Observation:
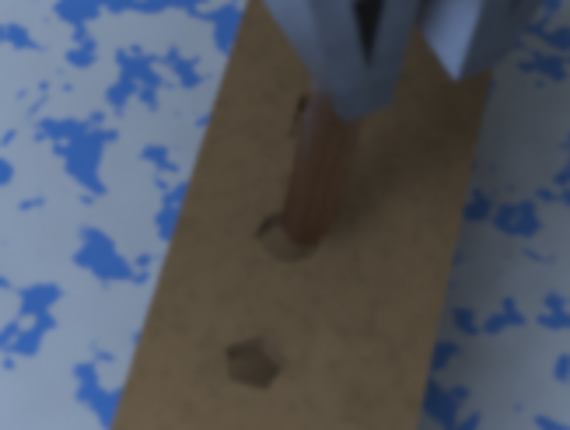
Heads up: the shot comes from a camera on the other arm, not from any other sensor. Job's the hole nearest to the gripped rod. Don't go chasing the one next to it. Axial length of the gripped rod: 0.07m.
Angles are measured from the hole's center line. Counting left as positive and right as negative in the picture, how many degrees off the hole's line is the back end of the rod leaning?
-3.5°

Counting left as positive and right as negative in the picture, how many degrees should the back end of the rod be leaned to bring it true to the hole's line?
3.5°

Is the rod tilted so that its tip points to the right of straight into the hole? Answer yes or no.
no

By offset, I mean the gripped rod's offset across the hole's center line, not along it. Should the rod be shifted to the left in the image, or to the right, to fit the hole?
It should be shifted to the left.

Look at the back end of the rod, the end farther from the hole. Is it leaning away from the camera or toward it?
Toward it

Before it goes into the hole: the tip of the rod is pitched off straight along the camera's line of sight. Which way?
Away from the lens

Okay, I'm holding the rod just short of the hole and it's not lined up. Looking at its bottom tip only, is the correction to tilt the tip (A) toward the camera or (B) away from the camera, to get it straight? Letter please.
A
